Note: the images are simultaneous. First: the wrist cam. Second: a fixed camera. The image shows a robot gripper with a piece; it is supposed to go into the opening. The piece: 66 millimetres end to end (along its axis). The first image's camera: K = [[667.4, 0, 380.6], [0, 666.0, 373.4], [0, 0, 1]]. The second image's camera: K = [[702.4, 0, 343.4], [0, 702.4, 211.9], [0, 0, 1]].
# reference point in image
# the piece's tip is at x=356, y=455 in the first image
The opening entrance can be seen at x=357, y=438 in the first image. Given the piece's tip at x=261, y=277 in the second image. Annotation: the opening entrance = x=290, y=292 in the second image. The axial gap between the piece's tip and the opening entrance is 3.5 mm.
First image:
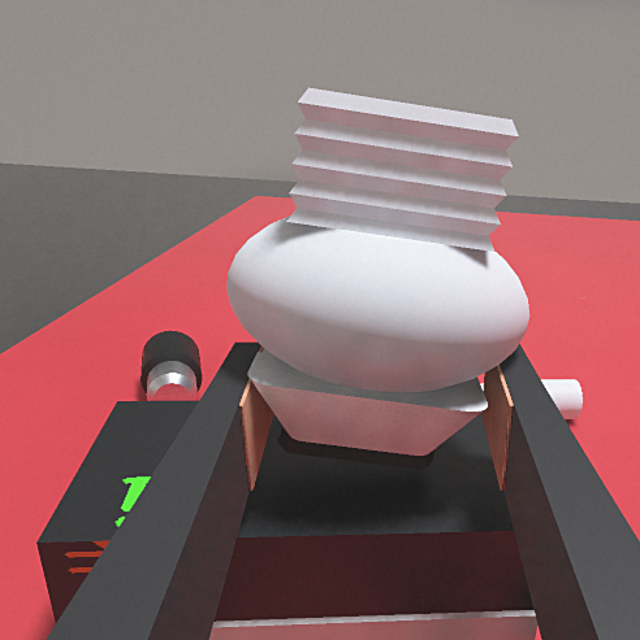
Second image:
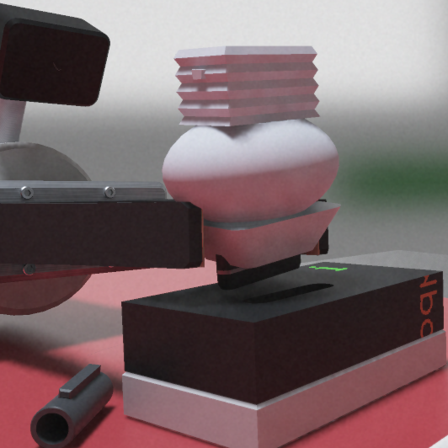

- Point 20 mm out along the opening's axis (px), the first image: x=359, y=355
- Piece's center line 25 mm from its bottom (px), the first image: x=373, y=338
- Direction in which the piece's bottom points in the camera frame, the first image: [-0.14, 0.92, 0.36]
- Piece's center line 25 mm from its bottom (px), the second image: x=256, y=194
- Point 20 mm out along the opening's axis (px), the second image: x=288, y=222
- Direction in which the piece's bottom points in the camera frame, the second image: [0.04, 0.98, 0.19]
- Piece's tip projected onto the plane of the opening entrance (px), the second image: x=262, y=288
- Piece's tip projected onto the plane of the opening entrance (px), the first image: x=355, y=469
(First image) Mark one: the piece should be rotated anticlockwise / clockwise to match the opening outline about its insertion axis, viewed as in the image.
anticlockwise
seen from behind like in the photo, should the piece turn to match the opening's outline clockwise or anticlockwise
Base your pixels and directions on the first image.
anticlockwise
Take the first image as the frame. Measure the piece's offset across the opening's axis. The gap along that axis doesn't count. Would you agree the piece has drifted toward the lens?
Yes
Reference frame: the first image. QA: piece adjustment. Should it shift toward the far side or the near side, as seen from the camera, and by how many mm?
Far side, 12.2 mm
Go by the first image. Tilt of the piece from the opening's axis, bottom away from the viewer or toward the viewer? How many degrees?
4.3 degrees toward
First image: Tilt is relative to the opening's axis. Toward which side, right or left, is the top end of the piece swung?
right
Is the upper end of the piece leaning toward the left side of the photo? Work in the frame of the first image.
No
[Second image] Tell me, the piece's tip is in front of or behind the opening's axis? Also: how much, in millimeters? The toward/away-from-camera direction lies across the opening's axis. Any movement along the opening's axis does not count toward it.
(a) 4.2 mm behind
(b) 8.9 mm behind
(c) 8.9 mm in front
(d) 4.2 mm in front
b
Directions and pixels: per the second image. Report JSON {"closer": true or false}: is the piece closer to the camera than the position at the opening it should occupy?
{"closer": false}
